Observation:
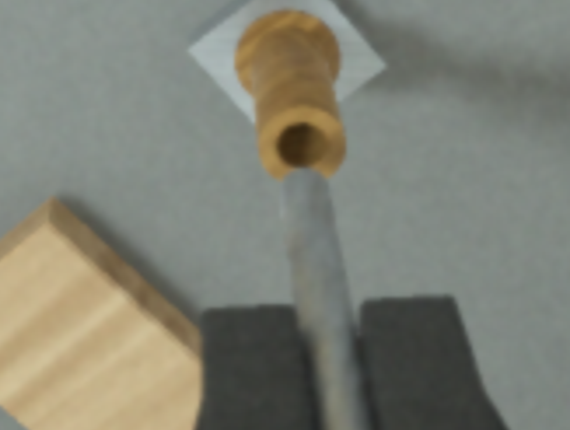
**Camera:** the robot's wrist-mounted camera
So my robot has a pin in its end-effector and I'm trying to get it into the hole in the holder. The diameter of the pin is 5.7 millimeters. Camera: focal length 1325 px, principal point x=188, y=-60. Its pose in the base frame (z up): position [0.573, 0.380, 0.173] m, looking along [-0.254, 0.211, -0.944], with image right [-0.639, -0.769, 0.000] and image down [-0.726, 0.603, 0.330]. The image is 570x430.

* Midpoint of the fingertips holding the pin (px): x=328, y=333
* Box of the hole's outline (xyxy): [276, 124, 327, 169]
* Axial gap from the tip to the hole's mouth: 9.5 mm
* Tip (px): x=303, y=188
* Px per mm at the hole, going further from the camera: 7.4
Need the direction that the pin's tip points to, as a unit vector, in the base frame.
[0.01, 0.00, -1.00]
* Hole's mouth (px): x=302, y=147
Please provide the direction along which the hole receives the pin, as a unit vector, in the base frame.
[0.00, 0.00, -1.00]
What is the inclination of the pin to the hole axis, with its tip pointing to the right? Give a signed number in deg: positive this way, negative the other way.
0
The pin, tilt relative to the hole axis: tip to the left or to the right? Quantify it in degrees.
0°
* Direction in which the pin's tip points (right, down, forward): [0.00, -0.34, 0.94]
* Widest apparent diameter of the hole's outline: 51 px
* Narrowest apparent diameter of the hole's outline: 45 px
